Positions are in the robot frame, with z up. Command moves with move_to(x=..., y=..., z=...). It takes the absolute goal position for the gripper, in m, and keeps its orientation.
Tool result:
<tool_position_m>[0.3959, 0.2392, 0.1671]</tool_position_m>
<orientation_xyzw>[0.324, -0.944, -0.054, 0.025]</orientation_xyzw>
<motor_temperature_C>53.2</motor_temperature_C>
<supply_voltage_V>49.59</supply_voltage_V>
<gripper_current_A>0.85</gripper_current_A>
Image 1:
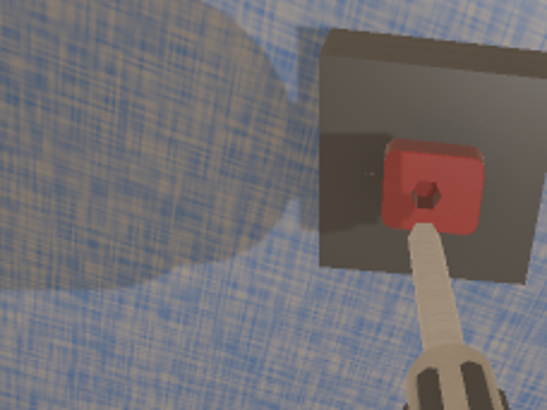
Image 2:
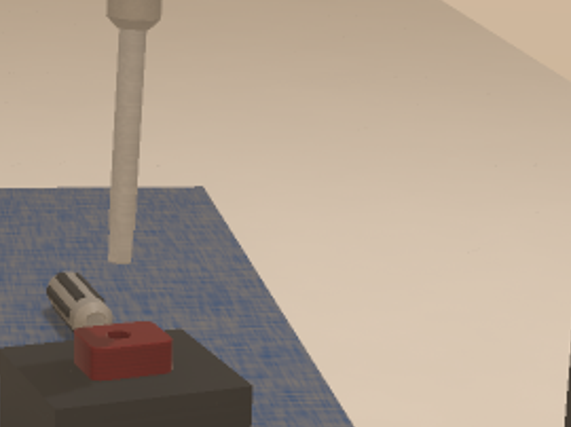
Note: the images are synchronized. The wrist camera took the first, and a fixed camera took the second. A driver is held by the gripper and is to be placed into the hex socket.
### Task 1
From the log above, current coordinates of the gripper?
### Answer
[0.3959, 0.2392, 0.1671]
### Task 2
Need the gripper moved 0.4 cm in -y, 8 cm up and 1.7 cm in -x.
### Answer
move_to(x=0.3789, y=0.2352, z=0.2471)
